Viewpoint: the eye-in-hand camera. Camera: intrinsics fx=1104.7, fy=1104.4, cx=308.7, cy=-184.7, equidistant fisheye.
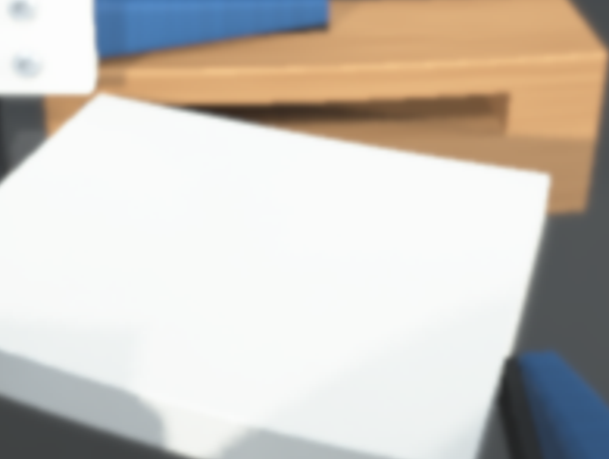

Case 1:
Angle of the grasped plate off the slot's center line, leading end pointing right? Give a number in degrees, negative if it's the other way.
23.4
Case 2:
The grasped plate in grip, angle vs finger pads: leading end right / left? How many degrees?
right, 18.6 degrees
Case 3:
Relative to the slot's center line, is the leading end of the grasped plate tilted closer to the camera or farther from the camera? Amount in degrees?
farther, 5.1 degrees
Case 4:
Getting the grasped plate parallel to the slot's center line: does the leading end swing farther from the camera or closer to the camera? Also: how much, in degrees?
closer, 5.1 degrees
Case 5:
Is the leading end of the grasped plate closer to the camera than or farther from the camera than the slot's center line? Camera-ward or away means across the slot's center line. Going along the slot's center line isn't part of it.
closer
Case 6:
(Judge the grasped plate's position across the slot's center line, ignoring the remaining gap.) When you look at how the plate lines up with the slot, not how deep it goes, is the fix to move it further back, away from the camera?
Yes
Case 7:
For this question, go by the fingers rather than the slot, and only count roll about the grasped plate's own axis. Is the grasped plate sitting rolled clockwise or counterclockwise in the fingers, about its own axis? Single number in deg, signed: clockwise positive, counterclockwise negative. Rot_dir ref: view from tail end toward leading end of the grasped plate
0.2
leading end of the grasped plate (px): (311, 159)
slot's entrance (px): (299, 123)
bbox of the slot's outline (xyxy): [81, 91, 510, 148]
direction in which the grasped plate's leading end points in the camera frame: [0.31, -0.22, 0.92]
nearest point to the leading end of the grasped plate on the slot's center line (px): (310, 179)
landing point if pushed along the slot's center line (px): (301, 105)
